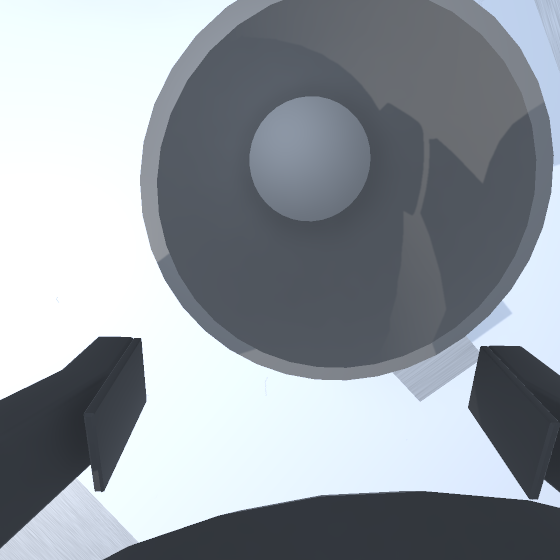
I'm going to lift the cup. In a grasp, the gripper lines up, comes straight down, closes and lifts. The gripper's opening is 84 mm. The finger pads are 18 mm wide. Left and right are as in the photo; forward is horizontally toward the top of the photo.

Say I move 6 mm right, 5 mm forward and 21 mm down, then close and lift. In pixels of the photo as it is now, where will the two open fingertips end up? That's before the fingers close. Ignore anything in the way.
(184, 318) and (466, 324)

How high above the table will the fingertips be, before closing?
85 mm

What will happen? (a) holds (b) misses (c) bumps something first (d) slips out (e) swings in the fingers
d
